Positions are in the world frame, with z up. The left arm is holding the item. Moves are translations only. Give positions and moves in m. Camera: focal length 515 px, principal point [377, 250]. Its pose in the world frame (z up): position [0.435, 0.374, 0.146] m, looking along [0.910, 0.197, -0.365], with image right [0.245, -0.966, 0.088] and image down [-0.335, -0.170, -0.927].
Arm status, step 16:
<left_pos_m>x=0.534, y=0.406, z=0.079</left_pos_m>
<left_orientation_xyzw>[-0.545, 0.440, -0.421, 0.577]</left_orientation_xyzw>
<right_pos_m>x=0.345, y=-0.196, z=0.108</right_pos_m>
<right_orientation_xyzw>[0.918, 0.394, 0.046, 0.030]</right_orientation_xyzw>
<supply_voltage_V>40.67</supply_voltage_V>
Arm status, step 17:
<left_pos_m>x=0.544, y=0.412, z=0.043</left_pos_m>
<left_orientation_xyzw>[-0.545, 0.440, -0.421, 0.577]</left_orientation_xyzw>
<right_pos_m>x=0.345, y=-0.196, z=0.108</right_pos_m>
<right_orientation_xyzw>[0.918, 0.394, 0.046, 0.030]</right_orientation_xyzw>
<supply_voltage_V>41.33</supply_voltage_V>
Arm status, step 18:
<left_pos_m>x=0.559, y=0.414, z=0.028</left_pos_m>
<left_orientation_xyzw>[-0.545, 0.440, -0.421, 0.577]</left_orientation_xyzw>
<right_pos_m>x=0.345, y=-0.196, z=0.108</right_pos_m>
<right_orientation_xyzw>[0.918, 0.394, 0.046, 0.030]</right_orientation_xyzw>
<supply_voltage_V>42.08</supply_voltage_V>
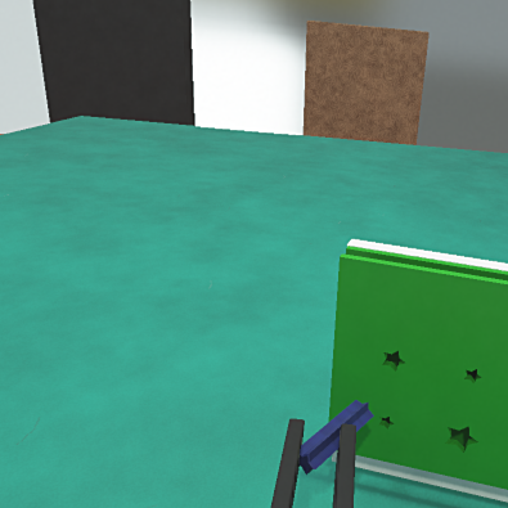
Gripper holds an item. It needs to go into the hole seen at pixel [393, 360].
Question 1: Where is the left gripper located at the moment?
x=0.559, y=0.414, z=0.028
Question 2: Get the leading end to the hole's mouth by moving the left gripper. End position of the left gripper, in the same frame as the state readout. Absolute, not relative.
x=0.573, y=0.408, z=0.040
